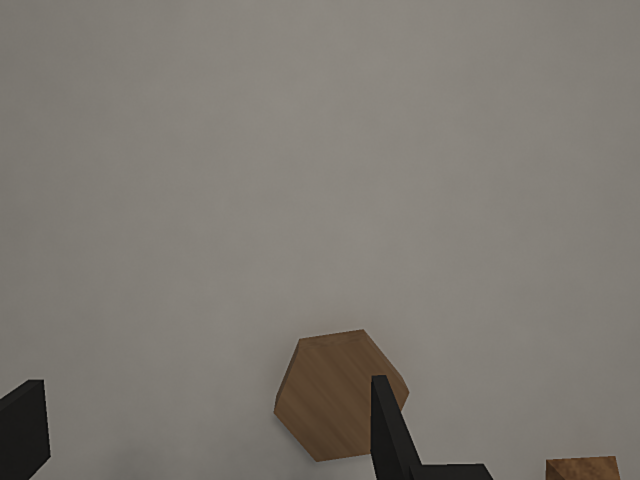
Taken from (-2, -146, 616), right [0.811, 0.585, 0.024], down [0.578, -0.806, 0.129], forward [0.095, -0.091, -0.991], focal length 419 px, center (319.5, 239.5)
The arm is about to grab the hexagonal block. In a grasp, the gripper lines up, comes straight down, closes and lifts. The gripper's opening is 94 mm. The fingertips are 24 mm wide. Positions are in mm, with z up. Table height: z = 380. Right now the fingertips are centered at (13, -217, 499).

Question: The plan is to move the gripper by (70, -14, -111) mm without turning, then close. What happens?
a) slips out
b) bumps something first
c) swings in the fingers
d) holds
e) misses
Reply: d

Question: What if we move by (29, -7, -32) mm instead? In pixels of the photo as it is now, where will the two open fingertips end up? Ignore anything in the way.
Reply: (159, 425) and (408, 422)
